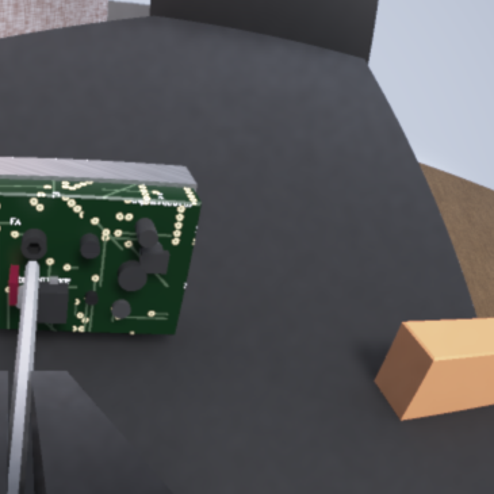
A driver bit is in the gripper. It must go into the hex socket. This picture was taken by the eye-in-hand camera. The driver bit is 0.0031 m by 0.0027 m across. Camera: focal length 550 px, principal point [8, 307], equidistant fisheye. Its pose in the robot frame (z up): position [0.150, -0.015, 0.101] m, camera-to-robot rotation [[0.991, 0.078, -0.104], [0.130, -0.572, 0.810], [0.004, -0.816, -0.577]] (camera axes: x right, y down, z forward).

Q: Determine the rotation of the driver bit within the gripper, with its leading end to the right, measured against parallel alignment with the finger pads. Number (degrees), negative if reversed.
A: 4

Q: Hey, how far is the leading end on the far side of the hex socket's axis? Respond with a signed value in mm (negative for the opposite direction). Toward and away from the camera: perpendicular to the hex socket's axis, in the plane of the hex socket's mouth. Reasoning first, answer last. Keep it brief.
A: Leading end at [32, 266], hex socket at [33, 248]
Gap along the axis ≈ 10.9 mm
Pushed straight in, it lands at [33, 243]
Its miss has a component of 5.0 px nearer to the camera
Scale that way ≈ 3.53 px/mm
Offset = 5.0 / 3.53 = 1.4 mm
=> -1.4

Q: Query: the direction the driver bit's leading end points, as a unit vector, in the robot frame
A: [-0.05, 1.00, -0.04]

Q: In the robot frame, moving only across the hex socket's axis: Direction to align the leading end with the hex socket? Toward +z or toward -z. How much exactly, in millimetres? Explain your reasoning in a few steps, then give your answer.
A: Move to the right ≈ 0.1 mm, along [1.00, 0.07, -0.01]
Move further from the camera ≈ 1.4 mm, along [-0.01, 0.00, -1.00]
z: 0.1 × -0.01 + 1.4 × -1.0 = -1.4 mm
=> 1.4 mm -z

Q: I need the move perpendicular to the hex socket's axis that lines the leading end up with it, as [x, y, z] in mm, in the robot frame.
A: [0.1, 0.0, -1.4]

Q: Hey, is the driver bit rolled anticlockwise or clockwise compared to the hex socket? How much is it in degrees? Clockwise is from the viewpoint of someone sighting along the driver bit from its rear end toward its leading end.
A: Can't tell exactly from this view: somewhere between 10 degrees clockwise and 19 degrees anticlockwise. I'd look again from closer, or from another side.

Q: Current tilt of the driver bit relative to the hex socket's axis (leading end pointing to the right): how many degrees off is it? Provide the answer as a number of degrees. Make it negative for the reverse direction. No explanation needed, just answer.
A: 1

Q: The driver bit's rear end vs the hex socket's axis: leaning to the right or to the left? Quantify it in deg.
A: 1 degree left

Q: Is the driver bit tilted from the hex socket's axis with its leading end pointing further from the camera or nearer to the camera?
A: Further

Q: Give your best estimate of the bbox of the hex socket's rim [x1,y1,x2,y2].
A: [26, 242, 41, 254]

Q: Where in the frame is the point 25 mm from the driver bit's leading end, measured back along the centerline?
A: [27, 328]

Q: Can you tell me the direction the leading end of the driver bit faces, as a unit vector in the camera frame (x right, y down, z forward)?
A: [0.08, -0.54, 0.84]

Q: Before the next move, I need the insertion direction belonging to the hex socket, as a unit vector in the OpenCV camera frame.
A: [0.06, -0.58, 0.82]

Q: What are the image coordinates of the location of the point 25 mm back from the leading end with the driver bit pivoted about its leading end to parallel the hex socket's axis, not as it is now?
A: [29, 332]
